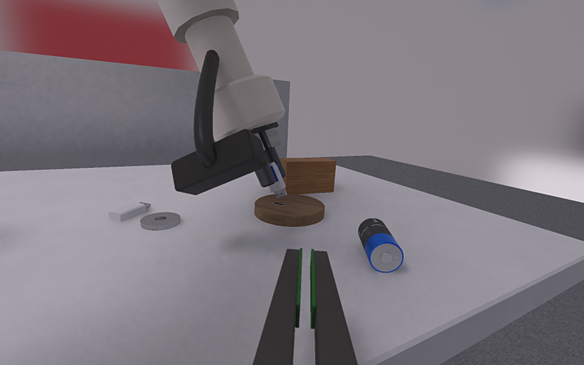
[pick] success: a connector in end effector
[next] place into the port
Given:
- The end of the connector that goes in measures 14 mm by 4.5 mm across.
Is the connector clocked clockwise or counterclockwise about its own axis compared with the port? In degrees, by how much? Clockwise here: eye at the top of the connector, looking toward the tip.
Unclear from this view: somewhere between 8° clockwise and 30° counterclockwise. A closer look or another angle would help.

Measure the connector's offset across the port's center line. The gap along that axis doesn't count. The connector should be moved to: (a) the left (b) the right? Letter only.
a

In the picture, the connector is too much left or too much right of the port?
Too much right

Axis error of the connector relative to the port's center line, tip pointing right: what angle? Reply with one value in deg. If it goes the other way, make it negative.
26

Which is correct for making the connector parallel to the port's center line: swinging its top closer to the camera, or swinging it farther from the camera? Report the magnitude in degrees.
closer, 6°

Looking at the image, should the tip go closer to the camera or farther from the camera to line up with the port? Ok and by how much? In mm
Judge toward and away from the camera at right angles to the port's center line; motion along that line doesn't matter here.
Hard to tell from this view: somewhere between 7.0 mm closer and 9.0 mm farther. A closer look or another angle would help.

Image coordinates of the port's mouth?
(278, 203)

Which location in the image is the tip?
(281, 196)

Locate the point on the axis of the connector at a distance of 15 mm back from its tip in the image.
(276, 185)

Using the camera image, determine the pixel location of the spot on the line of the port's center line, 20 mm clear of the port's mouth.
(279, 187)

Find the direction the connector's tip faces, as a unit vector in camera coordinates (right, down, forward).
[0.39, 0.91, 0.14]

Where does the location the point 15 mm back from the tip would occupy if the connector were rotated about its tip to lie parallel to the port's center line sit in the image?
(282, 184)

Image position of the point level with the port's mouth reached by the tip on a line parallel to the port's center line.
(281, 203)
